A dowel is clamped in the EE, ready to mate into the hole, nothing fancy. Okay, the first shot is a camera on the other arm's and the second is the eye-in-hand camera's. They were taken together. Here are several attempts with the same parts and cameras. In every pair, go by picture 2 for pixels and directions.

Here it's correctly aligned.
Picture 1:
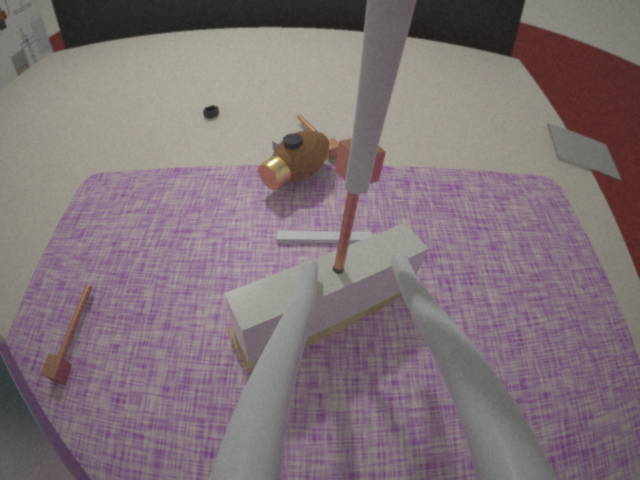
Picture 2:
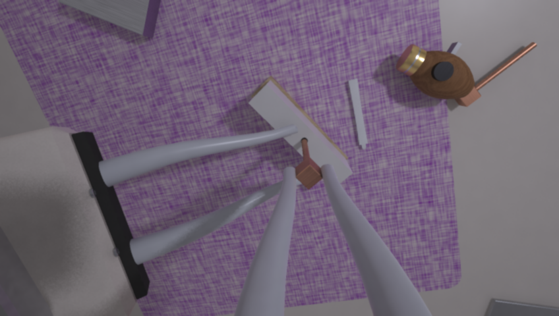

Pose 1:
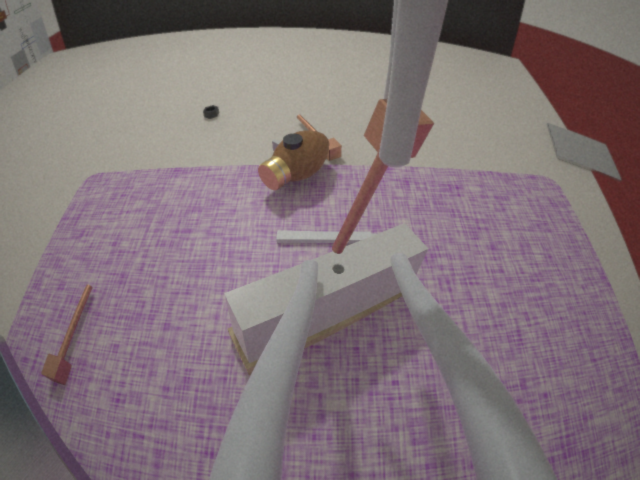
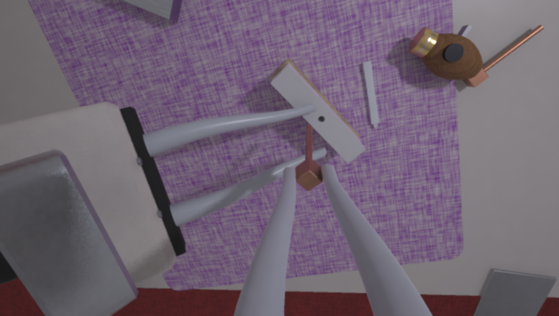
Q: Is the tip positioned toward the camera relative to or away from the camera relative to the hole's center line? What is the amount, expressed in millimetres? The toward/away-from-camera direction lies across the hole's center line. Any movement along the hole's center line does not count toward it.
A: Toward, 4 mm

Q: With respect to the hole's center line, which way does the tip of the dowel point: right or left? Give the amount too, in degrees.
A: Right, 5°

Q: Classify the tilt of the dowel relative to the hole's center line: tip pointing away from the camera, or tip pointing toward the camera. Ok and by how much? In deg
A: Toward, 10°

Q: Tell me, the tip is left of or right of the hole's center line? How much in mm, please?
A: Left, 10 mm

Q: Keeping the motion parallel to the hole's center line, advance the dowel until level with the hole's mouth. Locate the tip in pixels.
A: (307, 117)

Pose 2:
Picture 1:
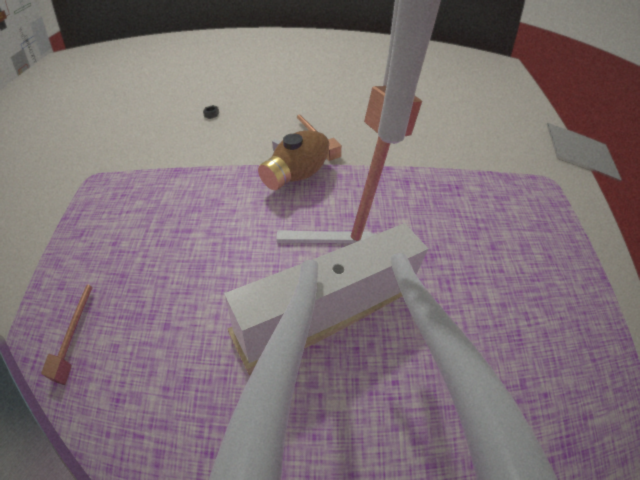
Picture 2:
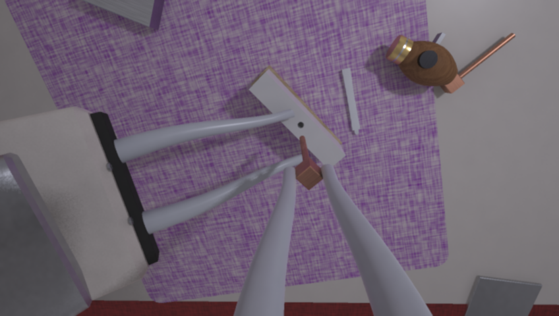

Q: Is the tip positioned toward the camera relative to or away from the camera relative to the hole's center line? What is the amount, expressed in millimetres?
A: Away, 4 mm

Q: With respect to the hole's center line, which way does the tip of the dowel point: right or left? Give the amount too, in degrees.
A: Left, 1°

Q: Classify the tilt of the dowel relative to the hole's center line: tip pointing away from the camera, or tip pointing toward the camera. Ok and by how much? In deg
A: Toward, 3°

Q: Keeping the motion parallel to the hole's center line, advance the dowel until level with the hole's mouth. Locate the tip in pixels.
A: (301, 130)

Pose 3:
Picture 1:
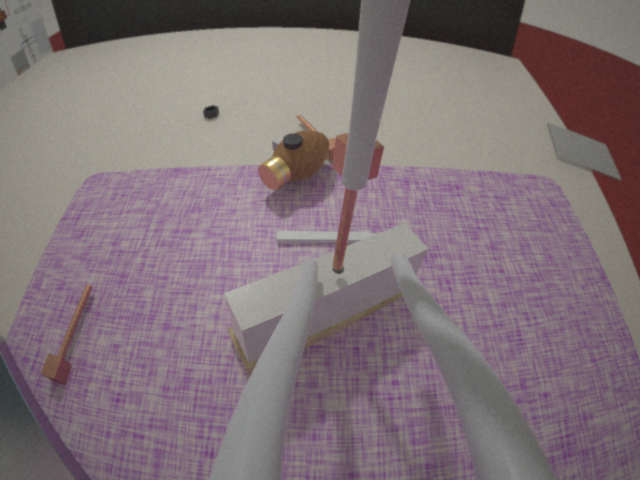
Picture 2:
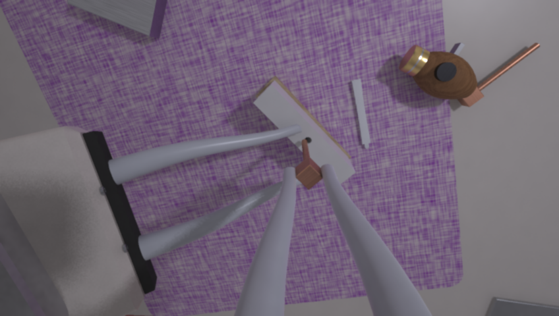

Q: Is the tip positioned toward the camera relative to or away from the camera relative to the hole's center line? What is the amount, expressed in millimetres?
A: Toward, 1 mm

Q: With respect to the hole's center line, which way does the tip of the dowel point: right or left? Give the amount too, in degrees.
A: Left, 1°

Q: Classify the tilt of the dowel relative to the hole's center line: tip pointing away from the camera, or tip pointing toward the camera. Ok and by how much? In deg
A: 0°

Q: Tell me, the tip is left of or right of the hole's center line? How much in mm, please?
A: Left, 3 mm

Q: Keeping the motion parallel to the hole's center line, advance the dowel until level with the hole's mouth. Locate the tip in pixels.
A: (304, 139)

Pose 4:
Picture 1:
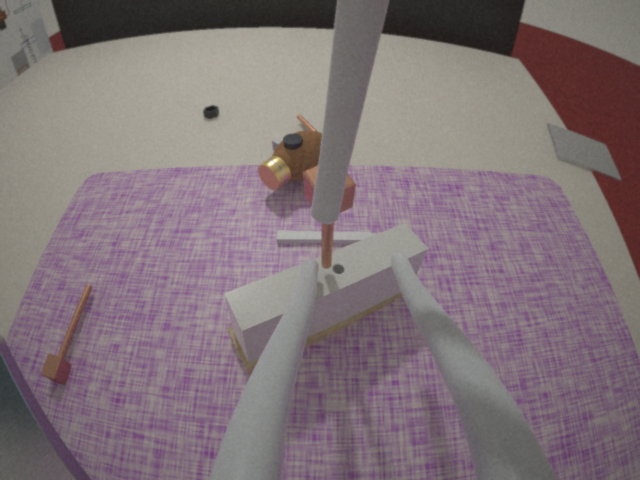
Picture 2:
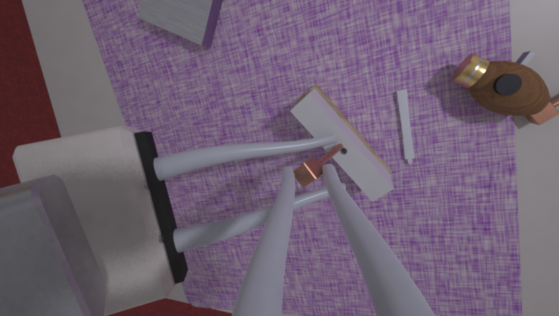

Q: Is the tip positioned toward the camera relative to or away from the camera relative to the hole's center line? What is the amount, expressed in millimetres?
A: Toward, 5 mm

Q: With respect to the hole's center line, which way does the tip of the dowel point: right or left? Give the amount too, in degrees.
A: Right, 16°

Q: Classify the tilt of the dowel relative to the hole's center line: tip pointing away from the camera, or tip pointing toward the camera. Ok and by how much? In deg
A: 0°

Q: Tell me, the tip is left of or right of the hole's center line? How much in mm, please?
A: Left, 3 mm

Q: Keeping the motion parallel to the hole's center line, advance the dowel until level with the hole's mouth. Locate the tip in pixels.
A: (340, 144)
